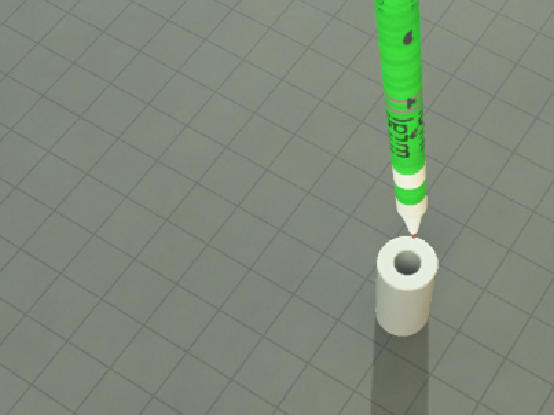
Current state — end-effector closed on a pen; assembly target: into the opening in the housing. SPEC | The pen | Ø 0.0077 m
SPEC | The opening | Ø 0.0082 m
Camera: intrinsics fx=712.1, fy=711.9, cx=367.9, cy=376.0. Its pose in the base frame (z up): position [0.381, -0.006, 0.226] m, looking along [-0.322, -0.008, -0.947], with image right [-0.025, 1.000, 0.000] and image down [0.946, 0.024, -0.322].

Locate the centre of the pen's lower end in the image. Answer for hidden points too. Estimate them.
(414,237)

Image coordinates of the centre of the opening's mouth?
(407,262)

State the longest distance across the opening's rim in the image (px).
27

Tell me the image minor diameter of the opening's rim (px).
24

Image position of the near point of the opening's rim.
(405,274)

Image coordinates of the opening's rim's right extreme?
(420,264)

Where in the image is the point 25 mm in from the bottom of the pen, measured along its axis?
(410,185)

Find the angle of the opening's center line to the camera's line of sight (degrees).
28.0

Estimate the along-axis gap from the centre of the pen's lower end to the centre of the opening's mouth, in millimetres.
16.6

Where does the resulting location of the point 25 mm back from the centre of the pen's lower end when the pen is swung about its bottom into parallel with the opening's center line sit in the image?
(420,185)

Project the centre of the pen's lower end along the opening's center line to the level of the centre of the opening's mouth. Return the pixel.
(410,265)

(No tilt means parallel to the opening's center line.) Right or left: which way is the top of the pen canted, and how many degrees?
Left, 5.6 degrees

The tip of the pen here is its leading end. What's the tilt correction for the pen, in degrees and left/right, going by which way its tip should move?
5.6° left

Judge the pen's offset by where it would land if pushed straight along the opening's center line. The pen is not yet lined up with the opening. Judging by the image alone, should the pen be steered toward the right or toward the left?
Toward the left

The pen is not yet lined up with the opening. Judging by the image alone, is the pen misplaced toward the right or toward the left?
Toward the right

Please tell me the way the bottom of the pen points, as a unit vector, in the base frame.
[0.00, 0.10, -1.00]

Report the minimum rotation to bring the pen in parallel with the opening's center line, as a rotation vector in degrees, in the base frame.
[-6, 0, 0]

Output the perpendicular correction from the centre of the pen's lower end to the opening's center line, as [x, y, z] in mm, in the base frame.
[-1.0, -1.0, 0.0]

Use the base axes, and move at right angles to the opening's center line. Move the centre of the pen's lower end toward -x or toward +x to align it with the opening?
-x

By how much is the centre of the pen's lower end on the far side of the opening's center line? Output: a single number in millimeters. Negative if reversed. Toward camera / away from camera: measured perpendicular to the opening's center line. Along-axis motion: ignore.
-0.9

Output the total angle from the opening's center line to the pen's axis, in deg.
5.6
